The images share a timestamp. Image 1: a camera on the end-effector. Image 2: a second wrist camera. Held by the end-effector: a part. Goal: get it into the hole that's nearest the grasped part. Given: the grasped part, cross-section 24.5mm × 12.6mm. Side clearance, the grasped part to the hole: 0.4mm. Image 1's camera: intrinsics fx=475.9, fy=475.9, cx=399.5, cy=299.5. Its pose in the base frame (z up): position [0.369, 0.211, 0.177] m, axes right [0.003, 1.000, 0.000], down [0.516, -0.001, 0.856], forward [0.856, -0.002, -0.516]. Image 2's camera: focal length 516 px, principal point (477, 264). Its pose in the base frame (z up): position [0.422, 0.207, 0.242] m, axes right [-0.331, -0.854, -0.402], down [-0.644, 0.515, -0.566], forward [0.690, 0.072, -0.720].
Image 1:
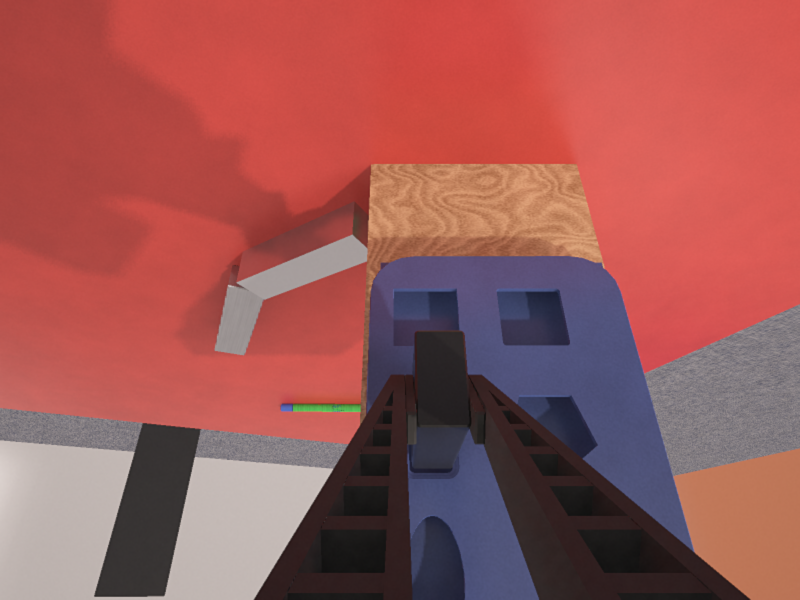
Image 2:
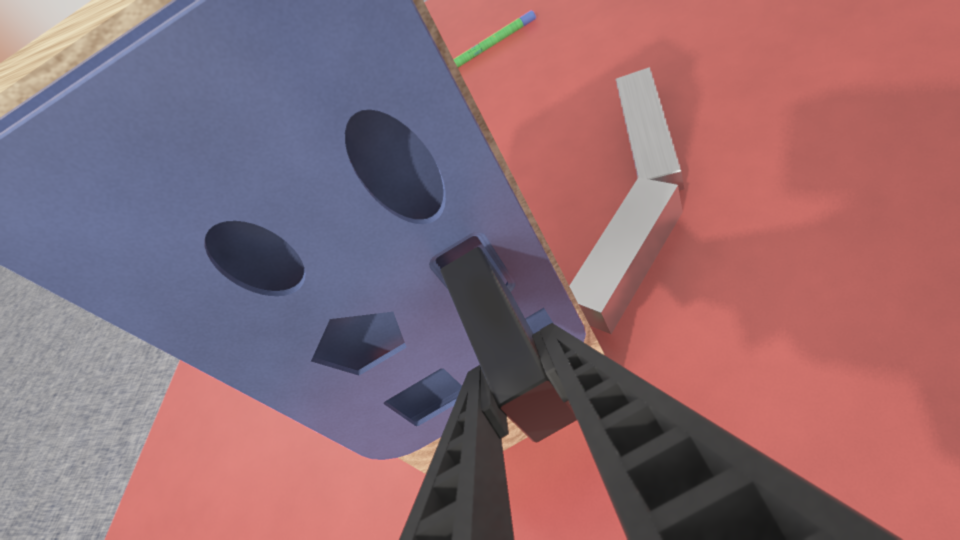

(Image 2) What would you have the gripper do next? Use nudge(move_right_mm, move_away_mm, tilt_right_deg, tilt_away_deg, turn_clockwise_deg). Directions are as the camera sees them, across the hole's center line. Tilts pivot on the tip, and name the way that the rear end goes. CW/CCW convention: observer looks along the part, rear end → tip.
nudge(0.3, 0.0, 0, 0, 0)
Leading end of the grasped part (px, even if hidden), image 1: (431, 428)
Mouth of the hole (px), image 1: (429, 430)
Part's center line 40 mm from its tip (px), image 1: (440, 381)
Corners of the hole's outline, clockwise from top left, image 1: (408, 393), (448, 393), (453, 472), (409, 472)
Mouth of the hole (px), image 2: (474, 275)
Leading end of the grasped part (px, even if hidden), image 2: (476, 281)
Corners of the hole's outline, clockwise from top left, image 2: (434, 262), (477, 236), (510, 287), (472, 309)
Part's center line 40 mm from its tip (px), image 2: (534, 399)
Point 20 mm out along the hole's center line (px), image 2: (500, 326)
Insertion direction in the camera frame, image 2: [-0.33, -0.64, 0.69]
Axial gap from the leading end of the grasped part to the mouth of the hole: 2.5 mm
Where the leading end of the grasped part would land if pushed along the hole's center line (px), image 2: (474, 275)
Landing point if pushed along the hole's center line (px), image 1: (430, 430)
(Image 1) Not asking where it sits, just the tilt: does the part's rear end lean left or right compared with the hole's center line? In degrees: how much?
Right, 0.2°
